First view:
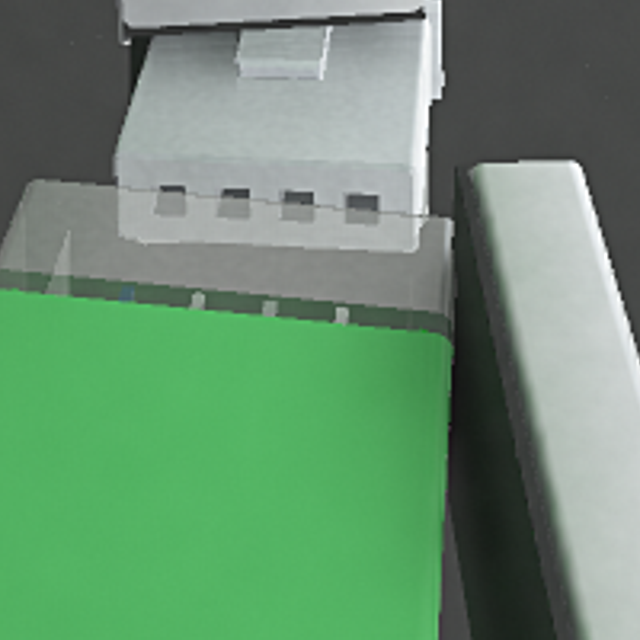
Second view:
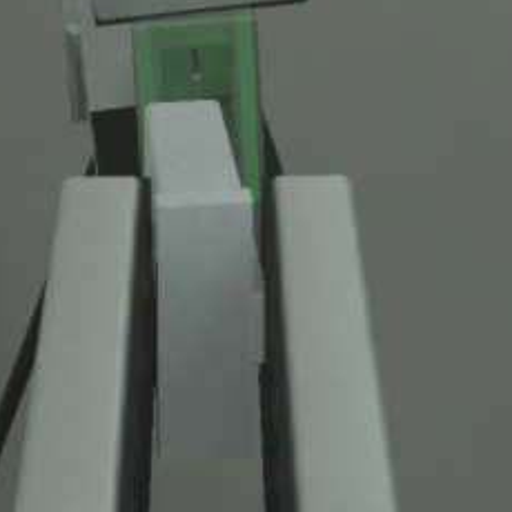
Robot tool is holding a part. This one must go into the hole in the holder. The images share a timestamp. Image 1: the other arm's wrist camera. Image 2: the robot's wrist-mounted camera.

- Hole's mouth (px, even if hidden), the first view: [238, 285]
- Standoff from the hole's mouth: 11 mm
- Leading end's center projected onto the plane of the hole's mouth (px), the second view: [178, 144]
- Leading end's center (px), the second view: [182, 203]
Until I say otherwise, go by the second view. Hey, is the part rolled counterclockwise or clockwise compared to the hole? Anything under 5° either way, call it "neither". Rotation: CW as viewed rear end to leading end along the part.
neither
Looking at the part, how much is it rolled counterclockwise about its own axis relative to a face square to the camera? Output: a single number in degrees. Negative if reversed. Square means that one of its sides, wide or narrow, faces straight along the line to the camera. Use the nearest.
-9
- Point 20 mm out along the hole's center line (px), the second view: [212, 256]
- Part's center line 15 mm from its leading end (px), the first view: [291, 70]
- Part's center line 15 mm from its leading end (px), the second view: [199, 301]
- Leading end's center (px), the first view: [264, 205]
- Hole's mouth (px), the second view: [201, 143]
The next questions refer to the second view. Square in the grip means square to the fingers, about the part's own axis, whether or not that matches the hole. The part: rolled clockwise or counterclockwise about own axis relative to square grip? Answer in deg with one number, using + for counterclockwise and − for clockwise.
0
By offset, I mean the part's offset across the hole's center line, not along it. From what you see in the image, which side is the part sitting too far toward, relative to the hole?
The left
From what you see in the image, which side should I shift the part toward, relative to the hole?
The right
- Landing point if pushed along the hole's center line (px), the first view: [240, 319]
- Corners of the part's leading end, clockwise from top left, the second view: [143, 102], [219, 98], [219, 302], [145, 308]
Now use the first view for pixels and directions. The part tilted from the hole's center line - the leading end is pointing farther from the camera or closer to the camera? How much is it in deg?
Farther, 3°
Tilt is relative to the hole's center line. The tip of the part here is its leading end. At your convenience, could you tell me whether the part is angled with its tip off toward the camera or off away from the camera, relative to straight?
Away
